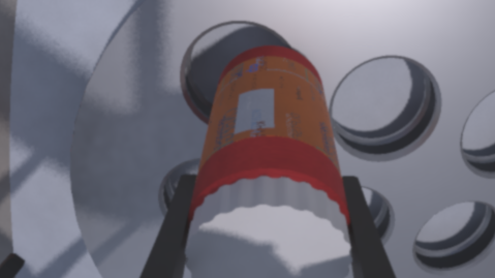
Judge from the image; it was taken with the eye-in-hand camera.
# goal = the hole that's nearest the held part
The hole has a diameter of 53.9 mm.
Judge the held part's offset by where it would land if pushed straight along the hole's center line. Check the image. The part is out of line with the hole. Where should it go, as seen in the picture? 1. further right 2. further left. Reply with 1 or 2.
2
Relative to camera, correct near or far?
Near
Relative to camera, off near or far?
Far
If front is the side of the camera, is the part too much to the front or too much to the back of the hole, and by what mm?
Too much to the back, 4.1 mm.
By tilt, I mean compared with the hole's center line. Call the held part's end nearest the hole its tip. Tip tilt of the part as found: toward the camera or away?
As found, the tip is tilted 6° toward the camera.
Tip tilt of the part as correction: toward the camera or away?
As correction, the tip should be tilted 6° away from the camera.
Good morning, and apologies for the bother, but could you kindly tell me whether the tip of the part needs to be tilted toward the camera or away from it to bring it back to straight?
Away
